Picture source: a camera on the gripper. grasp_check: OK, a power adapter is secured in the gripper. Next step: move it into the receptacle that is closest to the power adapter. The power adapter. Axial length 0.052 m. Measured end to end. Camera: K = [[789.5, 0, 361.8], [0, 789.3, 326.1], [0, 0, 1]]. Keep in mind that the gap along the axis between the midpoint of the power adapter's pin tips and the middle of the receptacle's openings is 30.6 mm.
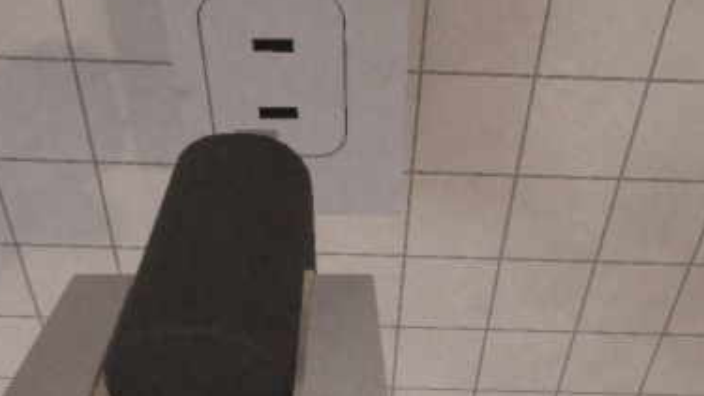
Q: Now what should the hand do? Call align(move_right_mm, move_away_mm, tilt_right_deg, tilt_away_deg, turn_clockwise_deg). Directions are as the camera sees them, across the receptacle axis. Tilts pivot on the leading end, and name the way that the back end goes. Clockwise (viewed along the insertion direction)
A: align(-0.3, -0.1, 0, 0, 0)

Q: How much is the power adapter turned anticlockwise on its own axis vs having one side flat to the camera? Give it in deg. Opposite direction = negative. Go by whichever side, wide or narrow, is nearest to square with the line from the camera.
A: 15
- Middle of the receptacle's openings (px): (275, 80)
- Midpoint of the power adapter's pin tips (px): (260, 171)
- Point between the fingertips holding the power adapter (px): (232, 317)
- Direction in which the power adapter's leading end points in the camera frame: [0.01, -0.67, 0.74]
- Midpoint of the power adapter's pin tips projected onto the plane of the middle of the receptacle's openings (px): (277, 80)
